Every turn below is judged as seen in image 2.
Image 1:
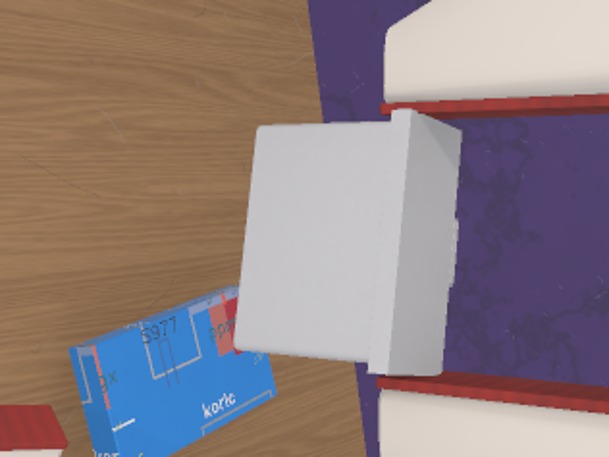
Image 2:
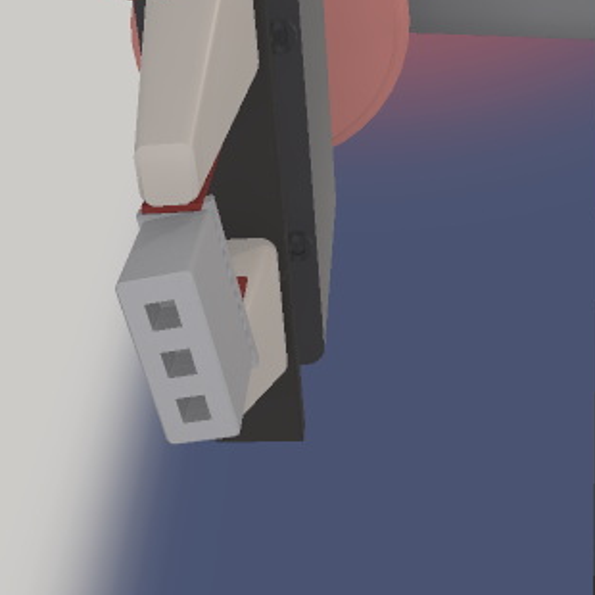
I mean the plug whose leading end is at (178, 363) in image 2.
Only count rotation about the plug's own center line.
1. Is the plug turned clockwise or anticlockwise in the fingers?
Anticlockwise
